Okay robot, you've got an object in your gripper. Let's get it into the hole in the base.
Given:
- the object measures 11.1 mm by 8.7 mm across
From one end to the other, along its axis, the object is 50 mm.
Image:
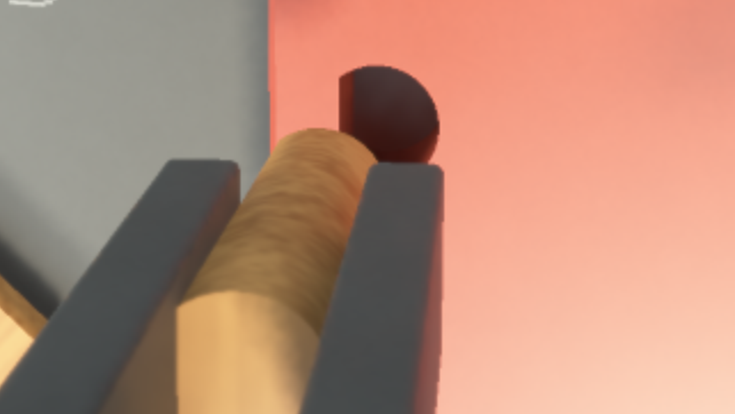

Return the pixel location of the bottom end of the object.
x=318, y=195

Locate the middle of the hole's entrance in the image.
x=376, y=127

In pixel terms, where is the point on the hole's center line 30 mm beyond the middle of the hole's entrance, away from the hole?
x=353, y=194

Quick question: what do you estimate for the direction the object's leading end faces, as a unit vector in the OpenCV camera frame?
[0.02, -0.19, 0.98]

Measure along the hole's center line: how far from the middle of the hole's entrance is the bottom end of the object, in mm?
Can't tell exactly when looking along the axis: roughly 22 to 41 mm. A side view would help.

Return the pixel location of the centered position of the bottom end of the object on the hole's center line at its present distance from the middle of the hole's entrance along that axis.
x=355, y=187

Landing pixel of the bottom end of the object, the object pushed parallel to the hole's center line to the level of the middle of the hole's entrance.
x=345, y=134

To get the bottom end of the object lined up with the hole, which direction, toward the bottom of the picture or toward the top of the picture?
Up

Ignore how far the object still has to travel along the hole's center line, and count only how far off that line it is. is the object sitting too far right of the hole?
no
